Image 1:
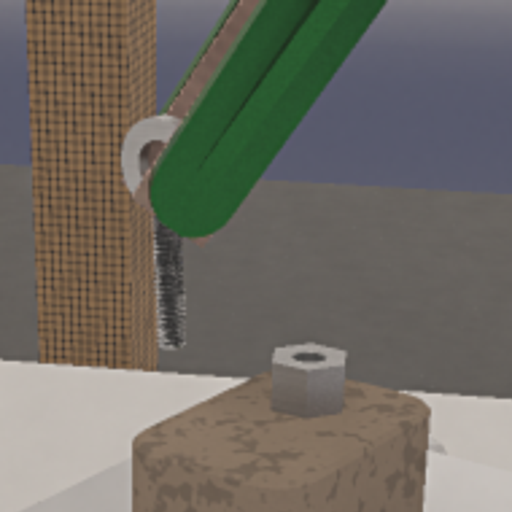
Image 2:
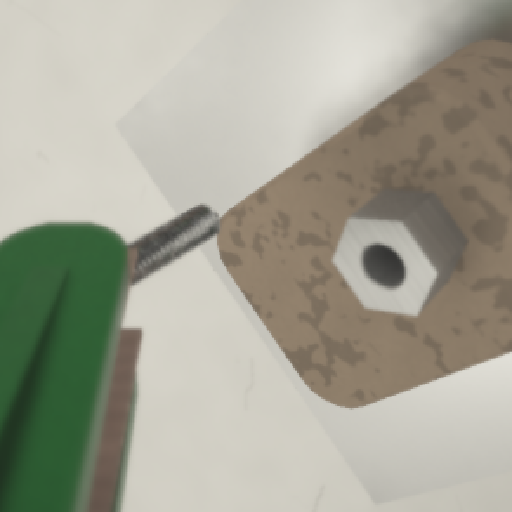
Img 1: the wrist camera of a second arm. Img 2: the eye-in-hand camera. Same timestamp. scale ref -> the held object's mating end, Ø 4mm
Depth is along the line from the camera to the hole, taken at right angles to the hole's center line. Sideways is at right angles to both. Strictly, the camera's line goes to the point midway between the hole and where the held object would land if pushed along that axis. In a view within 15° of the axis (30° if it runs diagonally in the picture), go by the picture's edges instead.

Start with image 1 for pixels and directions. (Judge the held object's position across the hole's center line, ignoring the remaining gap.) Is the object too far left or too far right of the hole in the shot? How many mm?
Left, 19 mm
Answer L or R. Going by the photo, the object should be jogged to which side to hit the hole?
R
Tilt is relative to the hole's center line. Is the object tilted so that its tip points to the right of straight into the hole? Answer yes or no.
yes
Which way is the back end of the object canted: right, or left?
It's canted left.
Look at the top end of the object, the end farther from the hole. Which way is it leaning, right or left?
Left
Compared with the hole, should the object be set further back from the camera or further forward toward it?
Further back
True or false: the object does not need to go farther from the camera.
False
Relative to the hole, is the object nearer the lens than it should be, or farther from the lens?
Nearer
